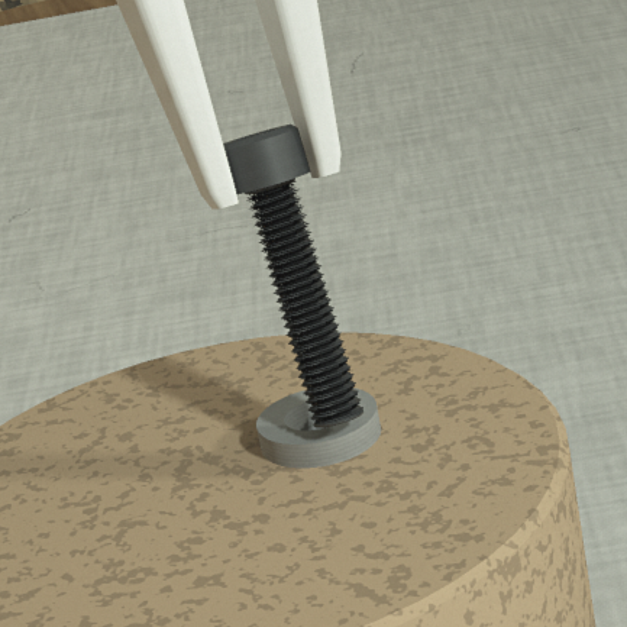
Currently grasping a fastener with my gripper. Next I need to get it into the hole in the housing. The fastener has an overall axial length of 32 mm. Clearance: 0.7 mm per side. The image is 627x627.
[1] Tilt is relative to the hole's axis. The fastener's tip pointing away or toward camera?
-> toward
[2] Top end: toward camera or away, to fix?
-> toward
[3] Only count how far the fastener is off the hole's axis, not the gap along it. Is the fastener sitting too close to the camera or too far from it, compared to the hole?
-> Too close
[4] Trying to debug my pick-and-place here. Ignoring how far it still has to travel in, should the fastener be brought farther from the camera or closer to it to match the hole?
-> Farther
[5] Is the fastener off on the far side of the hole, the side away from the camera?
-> No
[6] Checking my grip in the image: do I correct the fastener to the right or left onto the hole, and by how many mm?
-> Left, 2.3 mm
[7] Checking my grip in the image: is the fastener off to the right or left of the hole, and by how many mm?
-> Right, 2.3 mm
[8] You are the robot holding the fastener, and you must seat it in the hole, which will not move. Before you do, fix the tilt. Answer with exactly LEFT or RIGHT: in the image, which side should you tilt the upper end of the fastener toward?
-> RIGHT
